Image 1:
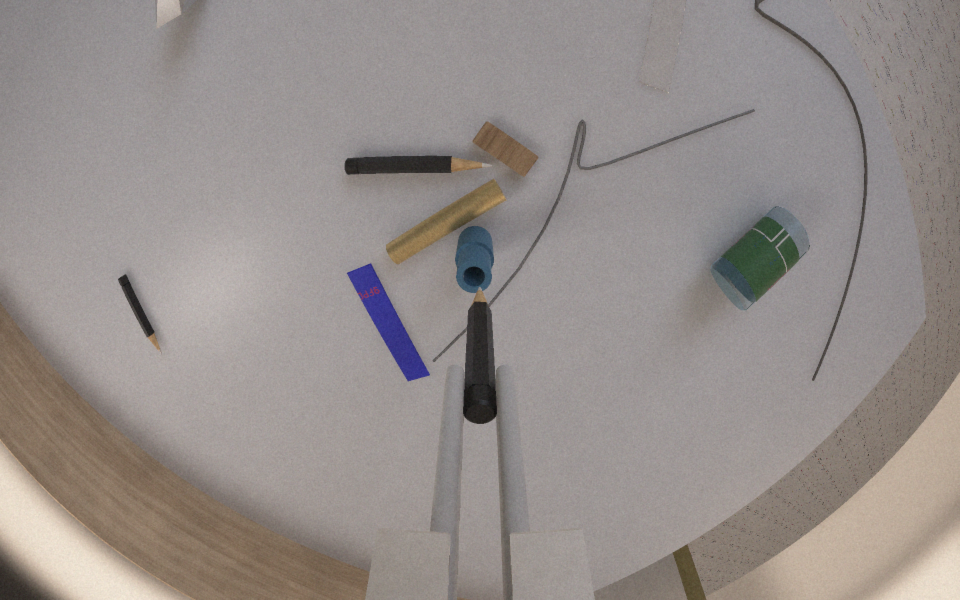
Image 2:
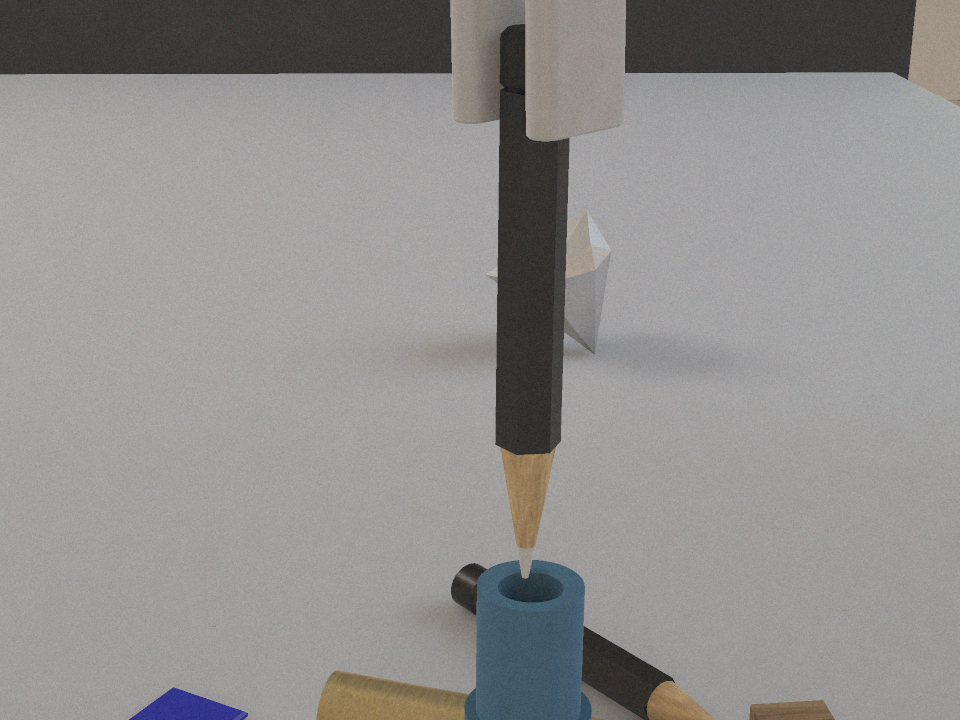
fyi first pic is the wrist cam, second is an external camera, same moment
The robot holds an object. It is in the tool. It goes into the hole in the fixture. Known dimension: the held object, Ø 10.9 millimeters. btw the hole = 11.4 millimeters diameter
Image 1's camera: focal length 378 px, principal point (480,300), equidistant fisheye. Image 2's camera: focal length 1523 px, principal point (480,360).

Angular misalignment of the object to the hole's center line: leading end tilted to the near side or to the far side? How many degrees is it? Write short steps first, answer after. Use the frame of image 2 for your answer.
Leading end at (525,576)
50 mm back along its center line: (531,294)
If it were straight, that would be at (531,294)
The difference has a component of 0.0 px to the far side
At about 1.9 px/mm, that's 0.0 / 1.9 = 0.0 mm
Its tail end leans asin(0.0 / 50) = 0° that way
Final answer: 0 degrees
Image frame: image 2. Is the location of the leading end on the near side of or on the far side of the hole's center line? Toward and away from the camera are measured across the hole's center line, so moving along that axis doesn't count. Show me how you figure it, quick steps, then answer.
Image 2: leading end at (525,576), hole at (530,584)
Image 1: leading end at (479,287), hole at (474,277)
Let g be the gap along the axis, d the offset away from image 2's camera, and s the offset to the right in image 2
s ≈ -1.0 mm
In image 2 it looks 1.3 mm out along the axis: 0.88 g + 0.47 d = 1.3
In image 1 it looks 5.4 mm out along the axis: 0.4 g - 0.6 d - 0.69 s = 5.4
Solving: g = 4.2 mm, d = -5.1 mm
Final answer: near side
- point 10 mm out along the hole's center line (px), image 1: (473,285)
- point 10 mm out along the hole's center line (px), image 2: (532,532)
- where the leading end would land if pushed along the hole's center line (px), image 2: (524,598)
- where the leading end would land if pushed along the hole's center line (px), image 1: (479,284)
